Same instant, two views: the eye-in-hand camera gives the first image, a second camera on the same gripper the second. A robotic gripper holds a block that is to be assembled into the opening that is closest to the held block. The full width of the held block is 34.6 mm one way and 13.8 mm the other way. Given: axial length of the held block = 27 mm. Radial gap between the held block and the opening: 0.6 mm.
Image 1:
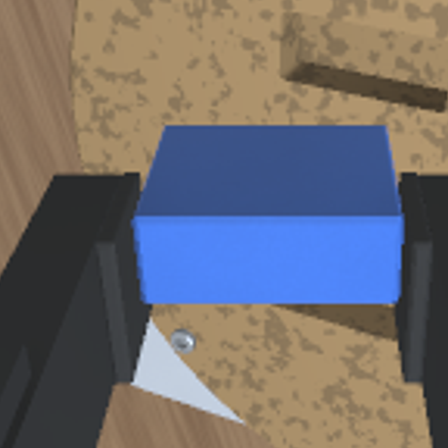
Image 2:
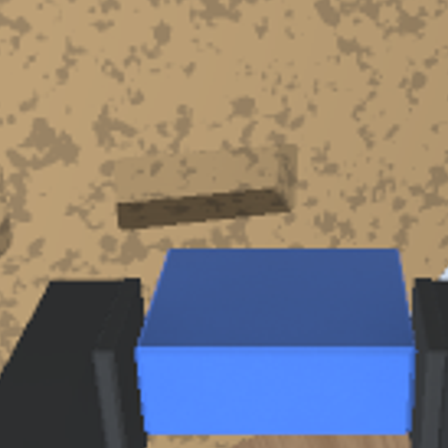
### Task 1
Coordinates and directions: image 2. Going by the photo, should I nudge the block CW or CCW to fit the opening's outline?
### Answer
Nudge it 3° CW.

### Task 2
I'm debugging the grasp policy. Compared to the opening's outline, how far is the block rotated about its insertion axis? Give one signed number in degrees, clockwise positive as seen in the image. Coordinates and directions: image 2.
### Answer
-3°

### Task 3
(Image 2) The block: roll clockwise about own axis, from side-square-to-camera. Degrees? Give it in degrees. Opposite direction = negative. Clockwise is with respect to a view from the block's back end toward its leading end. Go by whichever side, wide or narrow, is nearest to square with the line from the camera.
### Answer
-5

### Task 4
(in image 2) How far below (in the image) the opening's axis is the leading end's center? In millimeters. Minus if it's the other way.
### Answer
-2.4

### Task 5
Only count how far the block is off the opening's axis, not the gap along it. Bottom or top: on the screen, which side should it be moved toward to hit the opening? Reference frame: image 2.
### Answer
bottom

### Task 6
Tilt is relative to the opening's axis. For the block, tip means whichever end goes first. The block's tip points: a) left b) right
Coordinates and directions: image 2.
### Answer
b

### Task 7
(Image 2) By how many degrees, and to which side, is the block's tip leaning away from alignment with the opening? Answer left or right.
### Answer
21 degrees, right
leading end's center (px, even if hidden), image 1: [276, 162]
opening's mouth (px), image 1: [362, 61]
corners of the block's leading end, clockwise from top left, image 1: [169, 127], [382, 127], [379, 195], [175, 195]
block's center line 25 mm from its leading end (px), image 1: [269, 254]
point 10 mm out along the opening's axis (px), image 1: [346, 78]
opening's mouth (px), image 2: [209, 186]
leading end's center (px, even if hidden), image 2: [284, 285]
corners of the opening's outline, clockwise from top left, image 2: [113, 158], [298, 142], [295, 211], [117, 231]
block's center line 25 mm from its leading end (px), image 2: [277, 384]
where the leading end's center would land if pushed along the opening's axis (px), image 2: [212, 174]
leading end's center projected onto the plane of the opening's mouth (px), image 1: [359, 72]
